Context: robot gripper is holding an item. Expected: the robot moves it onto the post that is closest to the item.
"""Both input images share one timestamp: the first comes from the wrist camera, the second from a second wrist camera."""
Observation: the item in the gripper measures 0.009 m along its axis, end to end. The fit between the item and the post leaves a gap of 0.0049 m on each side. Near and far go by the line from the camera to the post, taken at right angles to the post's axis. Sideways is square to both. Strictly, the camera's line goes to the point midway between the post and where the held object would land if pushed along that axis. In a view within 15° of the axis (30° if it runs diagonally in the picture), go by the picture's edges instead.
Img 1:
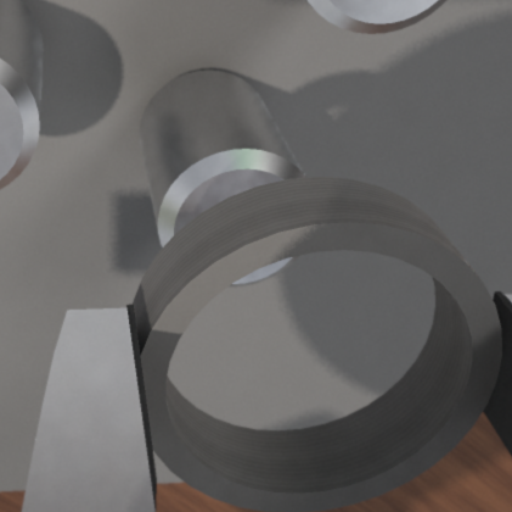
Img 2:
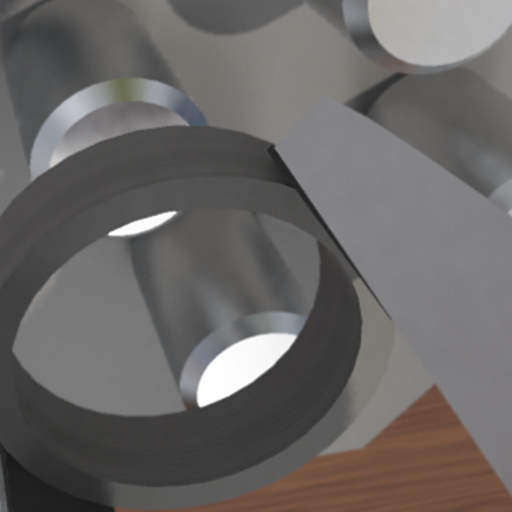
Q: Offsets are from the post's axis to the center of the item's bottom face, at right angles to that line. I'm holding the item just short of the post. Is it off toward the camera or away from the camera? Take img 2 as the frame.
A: It's off away from the camera.
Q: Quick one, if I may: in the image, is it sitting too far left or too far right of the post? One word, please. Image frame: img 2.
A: left
